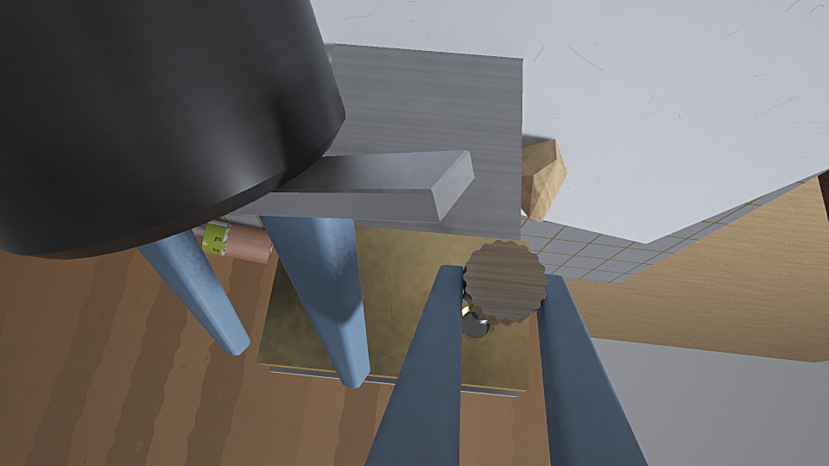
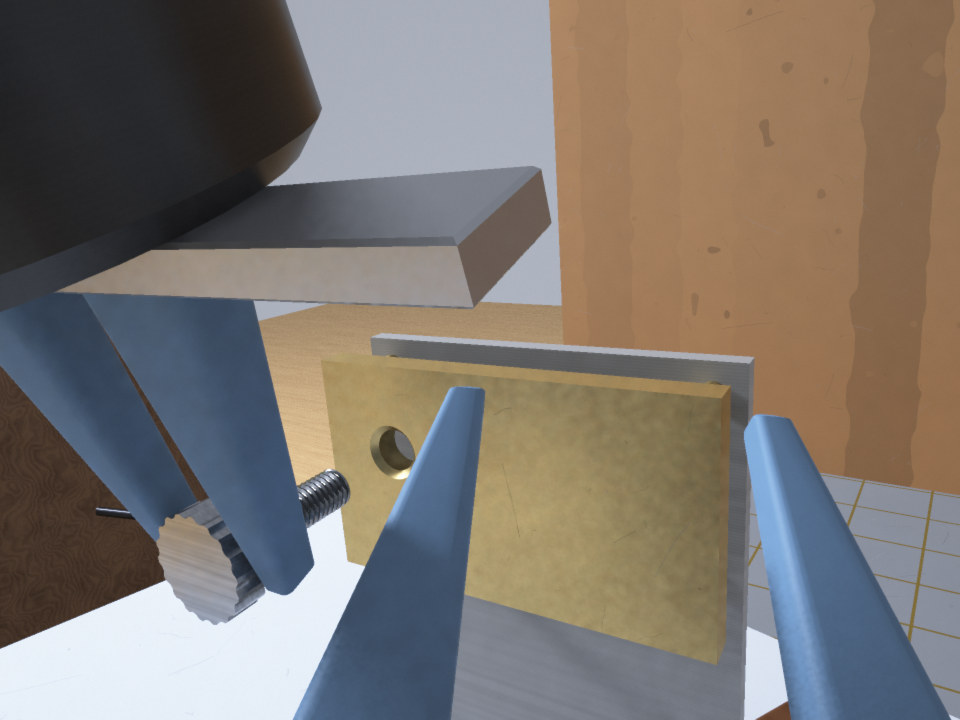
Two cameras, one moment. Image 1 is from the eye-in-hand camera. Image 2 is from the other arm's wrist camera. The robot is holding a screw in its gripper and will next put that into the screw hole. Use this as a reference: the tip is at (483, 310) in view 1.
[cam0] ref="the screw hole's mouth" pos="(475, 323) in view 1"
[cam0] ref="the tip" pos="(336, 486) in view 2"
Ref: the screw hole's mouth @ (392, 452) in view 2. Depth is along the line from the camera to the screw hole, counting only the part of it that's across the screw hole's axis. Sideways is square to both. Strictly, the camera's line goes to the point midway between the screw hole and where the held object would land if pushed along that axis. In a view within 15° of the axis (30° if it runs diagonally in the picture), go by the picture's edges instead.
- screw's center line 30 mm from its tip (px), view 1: (503, 282)
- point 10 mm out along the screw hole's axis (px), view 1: (480, 317)
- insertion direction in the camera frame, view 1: [0.00, 0.36, 0.93]
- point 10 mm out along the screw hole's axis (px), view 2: (362, 469)
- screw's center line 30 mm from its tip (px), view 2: (211, 561)
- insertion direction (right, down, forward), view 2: [0.51, -0.25, 0.82]
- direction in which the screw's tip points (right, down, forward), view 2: [0.51, -0.25, 0.82]
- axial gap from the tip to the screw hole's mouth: 0.019 m
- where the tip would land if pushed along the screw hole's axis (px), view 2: (393, 452)
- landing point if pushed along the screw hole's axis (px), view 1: (474, 323)
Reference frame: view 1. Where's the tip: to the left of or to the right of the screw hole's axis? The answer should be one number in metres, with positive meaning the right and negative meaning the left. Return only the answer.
0.000
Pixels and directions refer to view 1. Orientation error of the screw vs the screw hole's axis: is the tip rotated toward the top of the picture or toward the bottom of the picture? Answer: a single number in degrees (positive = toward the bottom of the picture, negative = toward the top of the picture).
0
